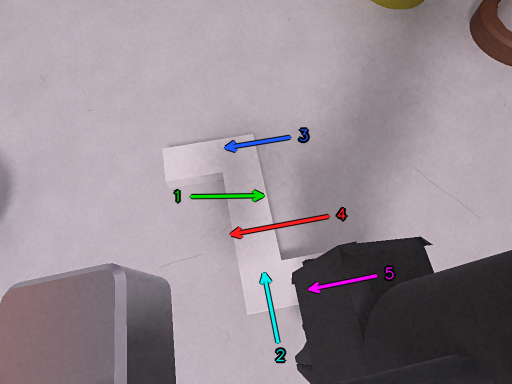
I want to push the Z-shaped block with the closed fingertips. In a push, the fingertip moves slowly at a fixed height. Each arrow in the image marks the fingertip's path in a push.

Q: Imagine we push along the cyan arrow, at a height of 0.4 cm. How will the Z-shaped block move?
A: It slides along with almost no turn.
